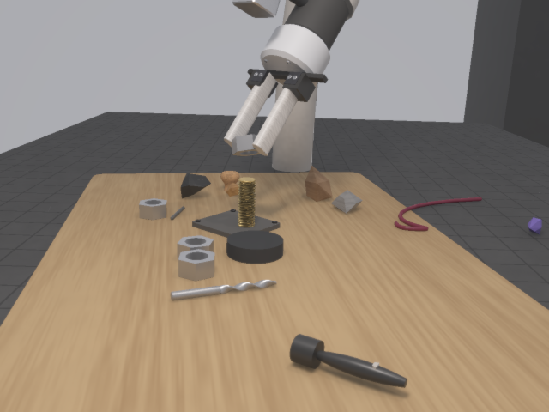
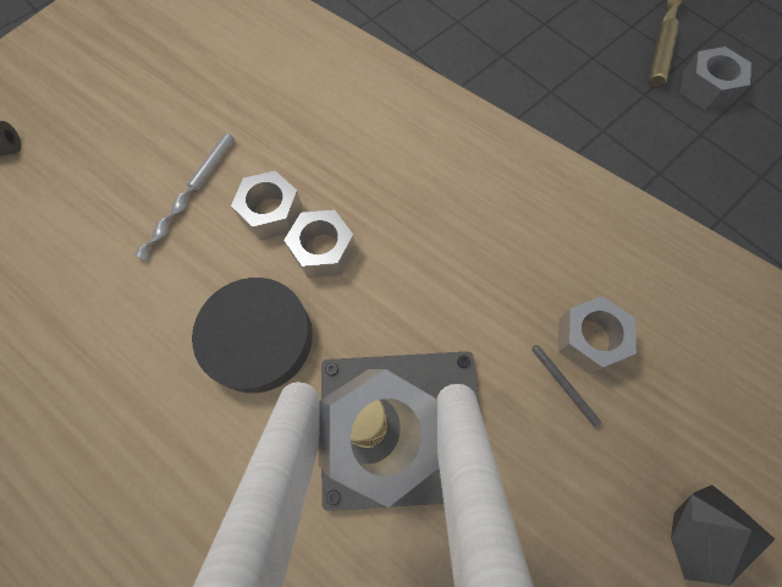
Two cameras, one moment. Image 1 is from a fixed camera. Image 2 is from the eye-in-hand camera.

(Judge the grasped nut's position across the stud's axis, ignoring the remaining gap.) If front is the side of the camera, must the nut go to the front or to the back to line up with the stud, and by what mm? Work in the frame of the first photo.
To the front, 9 mm.

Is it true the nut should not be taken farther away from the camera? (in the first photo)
Yes

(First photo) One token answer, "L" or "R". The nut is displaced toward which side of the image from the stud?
R

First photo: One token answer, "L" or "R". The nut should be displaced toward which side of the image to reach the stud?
L

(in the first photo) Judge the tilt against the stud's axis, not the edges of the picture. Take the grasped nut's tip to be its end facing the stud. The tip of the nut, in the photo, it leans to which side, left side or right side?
right

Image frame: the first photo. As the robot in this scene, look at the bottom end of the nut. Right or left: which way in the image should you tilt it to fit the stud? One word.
left

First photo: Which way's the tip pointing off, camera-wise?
Toward the camera.

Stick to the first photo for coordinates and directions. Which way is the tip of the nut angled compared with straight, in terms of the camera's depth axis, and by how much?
Toward the camera, 22°
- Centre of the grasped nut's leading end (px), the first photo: [248, 153]
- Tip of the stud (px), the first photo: [247, 179]
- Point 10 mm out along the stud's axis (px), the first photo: [247, 170]
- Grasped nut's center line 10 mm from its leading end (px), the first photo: [247, 144]
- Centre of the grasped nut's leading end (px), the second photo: [369, 429]
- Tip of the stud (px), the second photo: [358, 414]
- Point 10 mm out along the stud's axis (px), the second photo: [356, 411]
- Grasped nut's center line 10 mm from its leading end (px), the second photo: [379, 433]
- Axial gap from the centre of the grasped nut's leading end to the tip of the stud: 28 mm
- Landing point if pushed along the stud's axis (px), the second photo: [373, 435]
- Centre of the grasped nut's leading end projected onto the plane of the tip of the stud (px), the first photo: [248, 177]

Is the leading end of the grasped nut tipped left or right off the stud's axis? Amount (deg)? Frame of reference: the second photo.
20° left

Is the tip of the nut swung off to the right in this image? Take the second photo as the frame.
No.
